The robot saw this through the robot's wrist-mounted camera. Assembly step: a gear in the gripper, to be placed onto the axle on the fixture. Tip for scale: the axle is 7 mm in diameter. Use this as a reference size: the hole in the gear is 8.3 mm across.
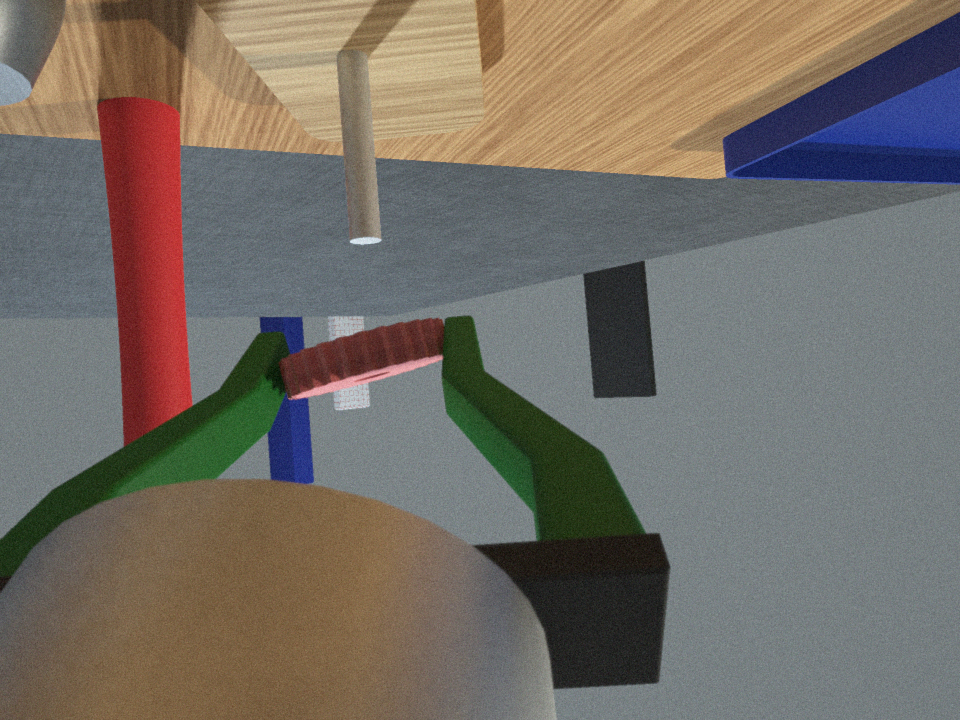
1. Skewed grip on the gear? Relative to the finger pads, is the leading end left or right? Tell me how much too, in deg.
Left, 11°

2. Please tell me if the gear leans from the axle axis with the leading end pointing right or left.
Left

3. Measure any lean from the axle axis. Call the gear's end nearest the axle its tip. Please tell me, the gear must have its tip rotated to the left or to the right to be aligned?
To the right.

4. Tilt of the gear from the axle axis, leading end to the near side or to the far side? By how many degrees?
Far side, 3°

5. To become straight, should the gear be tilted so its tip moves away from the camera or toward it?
It should be tilted so its tip moves toward the camera.

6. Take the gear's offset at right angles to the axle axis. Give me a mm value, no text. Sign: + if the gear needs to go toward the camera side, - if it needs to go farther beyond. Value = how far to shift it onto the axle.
-4

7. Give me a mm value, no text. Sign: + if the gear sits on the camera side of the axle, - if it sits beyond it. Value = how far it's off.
4
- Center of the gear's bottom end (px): (362, 341)
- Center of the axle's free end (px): (365, 240)
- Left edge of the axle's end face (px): (349, 241)
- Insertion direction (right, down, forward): [-0.08, -1.00, 0.03]
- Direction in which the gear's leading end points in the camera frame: [-0.27, -0.96, 0.06]
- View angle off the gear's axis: 83°
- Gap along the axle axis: 23 mm
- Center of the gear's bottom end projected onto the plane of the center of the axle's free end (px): (354, 237)
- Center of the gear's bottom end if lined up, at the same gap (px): (373, 342)
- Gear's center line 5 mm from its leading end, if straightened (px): (364, 364)
